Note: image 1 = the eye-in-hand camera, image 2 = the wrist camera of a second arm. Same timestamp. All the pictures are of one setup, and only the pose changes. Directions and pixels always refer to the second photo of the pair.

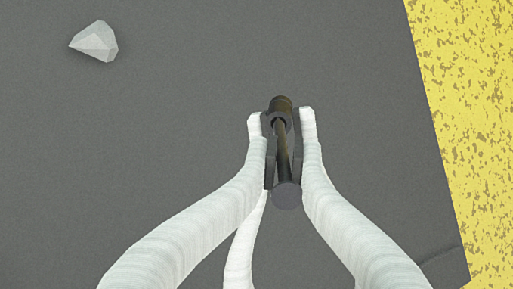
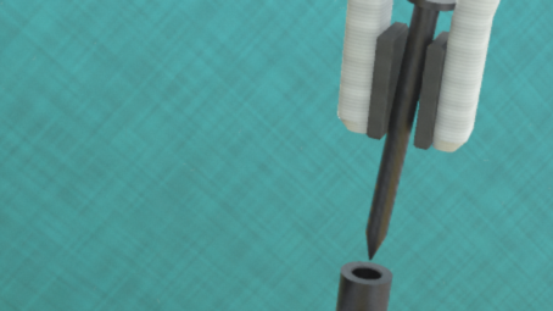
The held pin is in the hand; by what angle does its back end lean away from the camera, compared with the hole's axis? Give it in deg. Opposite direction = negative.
-11

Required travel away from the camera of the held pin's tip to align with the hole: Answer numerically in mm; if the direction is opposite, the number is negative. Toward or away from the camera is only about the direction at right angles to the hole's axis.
-2.3

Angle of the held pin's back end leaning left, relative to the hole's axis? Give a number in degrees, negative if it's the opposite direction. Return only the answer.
-4

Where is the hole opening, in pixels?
[366, 272]

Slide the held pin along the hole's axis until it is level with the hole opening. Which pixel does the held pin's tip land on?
[369, 266]

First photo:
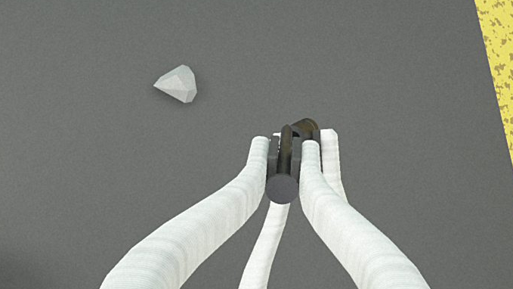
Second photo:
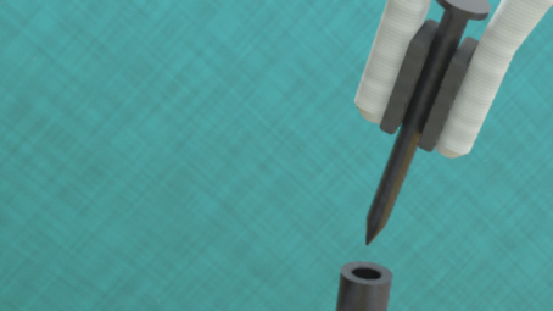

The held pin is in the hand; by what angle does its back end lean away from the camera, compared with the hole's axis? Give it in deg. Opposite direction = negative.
-15

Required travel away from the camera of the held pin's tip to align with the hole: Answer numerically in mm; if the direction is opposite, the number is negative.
-4.9

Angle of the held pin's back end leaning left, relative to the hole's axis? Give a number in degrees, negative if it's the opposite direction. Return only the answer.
-11

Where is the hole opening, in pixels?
[366, 272]

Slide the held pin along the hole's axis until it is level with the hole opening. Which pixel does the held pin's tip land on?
[364, 259]

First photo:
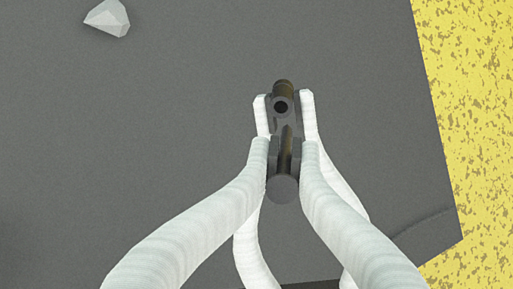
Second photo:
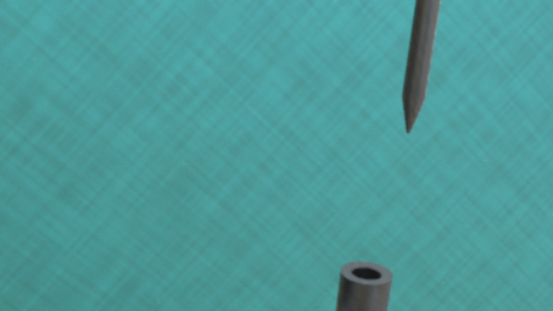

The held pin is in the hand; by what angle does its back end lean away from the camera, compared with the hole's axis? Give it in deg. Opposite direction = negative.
0

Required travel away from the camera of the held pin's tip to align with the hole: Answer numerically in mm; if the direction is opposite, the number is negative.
-1.8

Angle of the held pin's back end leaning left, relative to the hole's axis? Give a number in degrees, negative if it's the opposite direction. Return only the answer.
0

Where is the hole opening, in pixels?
[366, 272]

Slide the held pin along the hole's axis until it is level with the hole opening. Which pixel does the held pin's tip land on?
[386, 270]

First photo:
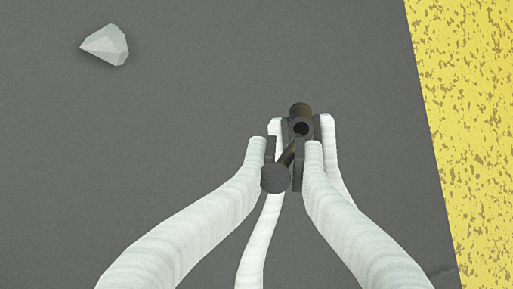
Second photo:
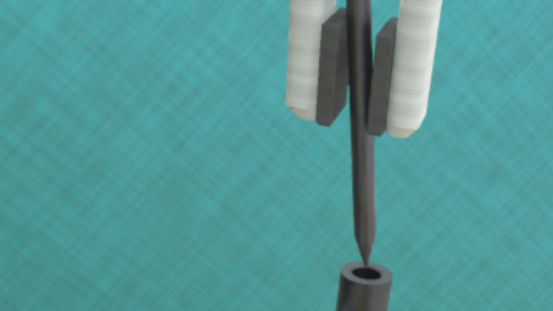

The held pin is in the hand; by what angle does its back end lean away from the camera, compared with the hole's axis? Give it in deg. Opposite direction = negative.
2

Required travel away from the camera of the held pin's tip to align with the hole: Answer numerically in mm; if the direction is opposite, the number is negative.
1.3

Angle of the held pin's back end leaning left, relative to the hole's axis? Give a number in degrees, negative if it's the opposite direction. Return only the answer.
9

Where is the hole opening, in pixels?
[366, 272]

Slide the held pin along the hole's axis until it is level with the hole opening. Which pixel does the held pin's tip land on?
[364, 275]
